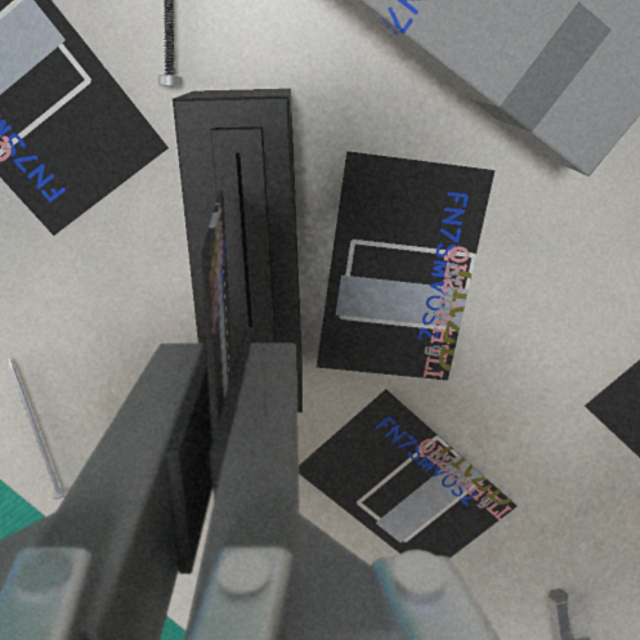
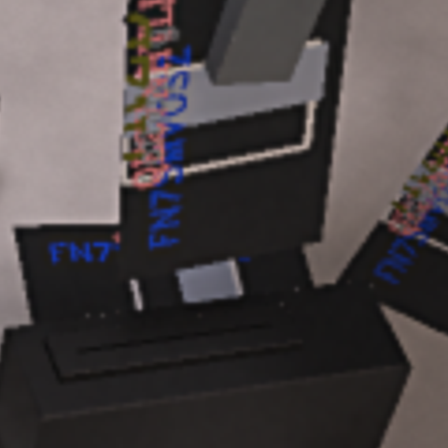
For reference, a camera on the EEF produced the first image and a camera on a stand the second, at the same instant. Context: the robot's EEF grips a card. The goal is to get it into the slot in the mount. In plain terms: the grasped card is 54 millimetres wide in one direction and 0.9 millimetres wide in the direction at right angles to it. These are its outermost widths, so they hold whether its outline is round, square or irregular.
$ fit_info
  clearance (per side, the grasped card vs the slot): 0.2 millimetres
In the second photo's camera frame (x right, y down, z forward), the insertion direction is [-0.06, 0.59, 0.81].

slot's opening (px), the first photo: (244, 244)
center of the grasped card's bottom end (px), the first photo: (227, 295)
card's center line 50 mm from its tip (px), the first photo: (223, 363)
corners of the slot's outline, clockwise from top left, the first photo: (235, 156), (240, 156), (252, 324), (248, 324)
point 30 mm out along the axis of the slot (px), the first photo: (234, 277)
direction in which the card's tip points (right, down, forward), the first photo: [-0.14, -0.24, 0.96]
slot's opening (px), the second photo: (175, 337)
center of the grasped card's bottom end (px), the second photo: (219, 261)
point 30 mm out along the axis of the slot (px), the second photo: (197, 256)
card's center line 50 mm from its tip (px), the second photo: (232, 102)
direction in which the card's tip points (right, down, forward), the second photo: [0.07, 0.64, 0.76]
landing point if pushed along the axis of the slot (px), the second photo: (195, 342)
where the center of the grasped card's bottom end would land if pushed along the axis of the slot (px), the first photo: (237, 260)
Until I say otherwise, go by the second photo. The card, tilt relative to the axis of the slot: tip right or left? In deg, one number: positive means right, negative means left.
8.7
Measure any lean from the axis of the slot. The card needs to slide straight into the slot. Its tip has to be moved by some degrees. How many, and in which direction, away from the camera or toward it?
1.6 degrees, away from the camera.
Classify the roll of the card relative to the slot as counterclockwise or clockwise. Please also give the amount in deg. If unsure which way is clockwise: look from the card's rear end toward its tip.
clockwise, 1.2°
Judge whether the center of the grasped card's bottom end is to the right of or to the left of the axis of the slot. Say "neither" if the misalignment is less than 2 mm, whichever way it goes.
right
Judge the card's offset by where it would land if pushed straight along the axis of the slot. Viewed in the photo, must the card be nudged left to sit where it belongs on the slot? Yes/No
Yes
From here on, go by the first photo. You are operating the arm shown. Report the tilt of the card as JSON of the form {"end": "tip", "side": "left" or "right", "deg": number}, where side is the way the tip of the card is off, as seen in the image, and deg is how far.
{"end": "tip", "side": "left", "deg": 3.2}
